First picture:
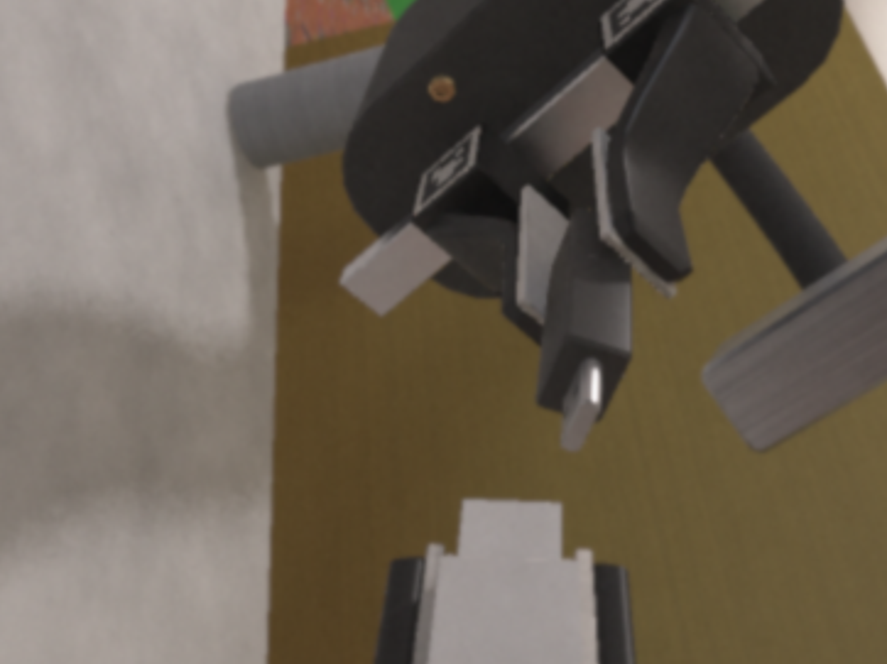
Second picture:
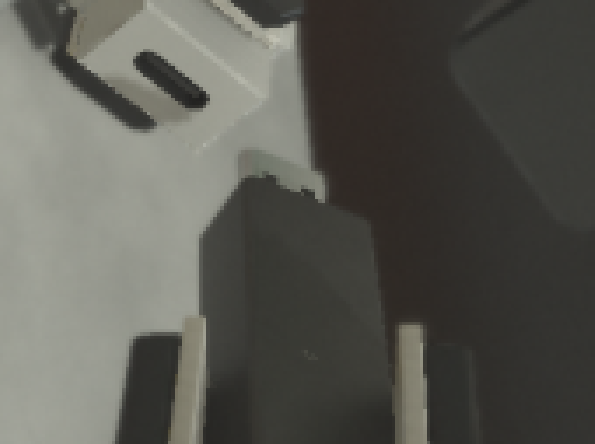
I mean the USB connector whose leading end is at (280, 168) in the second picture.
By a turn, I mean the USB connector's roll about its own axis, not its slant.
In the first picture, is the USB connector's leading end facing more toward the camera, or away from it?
Toward
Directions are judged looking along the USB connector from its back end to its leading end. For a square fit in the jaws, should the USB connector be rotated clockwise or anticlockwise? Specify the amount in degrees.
Anticlockwise, 29°
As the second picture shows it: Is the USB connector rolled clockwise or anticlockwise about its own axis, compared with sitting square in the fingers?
Clockwise
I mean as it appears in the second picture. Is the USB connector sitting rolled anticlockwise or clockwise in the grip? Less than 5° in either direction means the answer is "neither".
Clockwise
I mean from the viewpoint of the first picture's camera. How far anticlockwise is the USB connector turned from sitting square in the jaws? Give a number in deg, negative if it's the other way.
29
